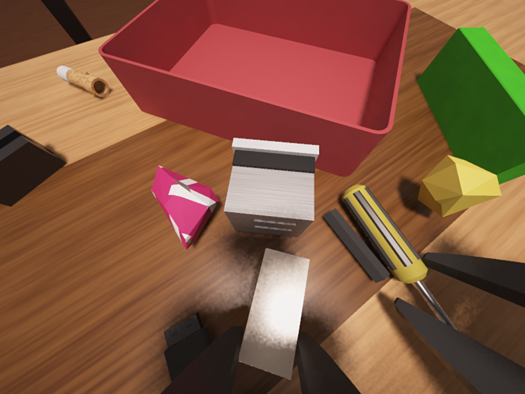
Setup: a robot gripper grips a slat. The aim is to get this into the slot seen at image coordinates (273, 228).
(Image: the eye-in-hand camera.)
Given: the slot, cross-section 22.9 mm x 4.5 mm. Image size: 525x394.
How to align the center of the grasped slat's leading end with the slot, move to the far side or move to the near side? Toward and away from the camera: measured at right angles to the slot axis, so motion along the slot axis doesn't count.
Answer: far side
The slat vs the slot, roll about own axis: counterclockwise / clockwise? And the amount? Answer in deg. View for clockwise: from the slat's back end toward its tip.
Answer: counterclockwise, 3°
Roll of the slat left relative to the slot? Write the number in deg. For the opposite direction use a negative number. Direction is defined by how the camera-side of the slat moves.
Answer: 3
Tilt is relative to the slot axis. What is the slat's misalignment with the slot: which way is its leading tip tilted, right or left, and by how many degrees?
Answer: Right, 9 degrees
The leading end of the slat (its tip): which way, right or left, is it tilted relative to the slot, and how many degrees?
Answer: Right, 9°
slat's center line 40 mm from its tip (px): (268, 346)
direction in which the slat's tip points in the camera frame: [0.26, -0.89, 0.38]
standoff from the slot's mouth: 1.5 cm
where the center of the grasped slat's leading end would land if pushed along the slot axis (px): (288, 225)
